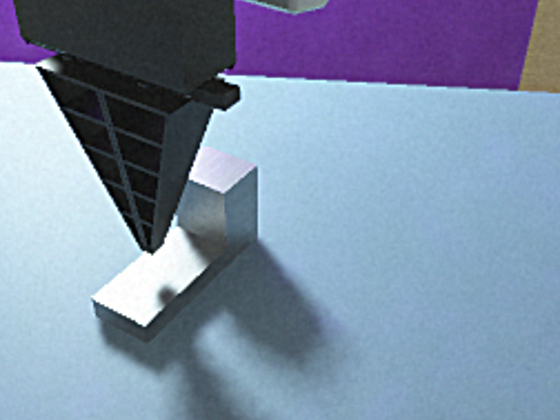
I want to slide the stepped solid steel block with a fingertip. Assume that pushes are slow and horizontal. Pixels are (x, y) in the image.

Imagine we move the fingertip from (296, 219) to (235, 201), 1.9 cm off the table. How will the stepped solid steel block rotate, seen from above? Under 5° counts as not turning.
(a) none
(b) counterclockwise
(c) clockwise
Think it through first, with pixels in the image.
In the image, it goes mostly left.
The center of mass is at (198, 231). Projected to the push's height, it's at (197, 223).
The push's line passes above the center of mass.
Pushing left, above the center of mass, turns it counterclockwise.
Answer: b
